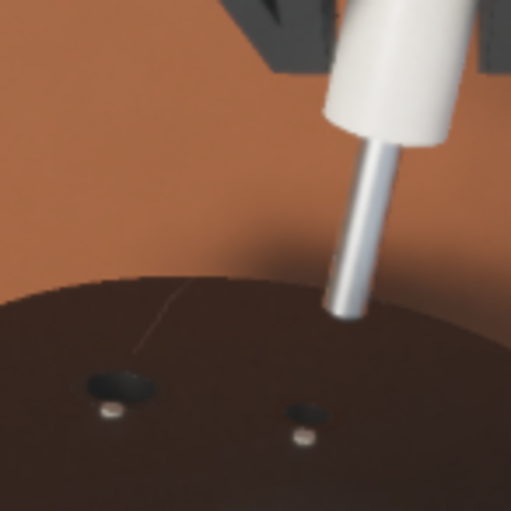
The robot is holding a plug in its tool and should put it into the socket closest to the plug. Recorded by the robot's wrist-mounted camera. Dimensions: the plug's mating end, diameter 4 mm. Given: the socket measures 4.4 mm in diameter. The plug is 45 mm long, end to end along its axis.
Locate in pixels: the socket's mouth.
(307, 414)
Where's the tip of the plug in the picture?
(343, 313)
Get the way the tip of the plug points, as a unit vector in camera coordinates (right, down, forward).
[-0.20, 0.91, 0.37]
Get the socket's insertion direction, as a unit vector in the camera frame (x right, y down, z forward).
[-0.14, 0.92, 0.37]
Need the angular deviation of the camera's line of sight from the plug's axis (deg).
68
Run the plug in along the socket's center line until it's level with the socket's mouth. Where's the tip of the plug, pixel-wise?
(327, 421)
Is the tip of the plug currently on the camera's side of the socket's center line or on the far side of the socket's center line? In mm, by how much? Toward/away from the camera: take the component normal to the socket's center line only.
1.0 mm to the camera's side
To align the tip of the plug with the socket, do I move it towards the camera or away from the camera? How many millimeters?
1.0 mm away
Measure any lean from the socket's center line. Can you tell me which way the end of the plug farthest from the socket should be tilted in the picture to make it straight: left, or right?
Left
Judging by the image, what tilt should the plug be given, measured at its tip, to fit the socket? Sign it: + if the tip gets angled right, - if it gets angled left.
4°
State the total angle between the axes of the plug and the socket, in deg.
4
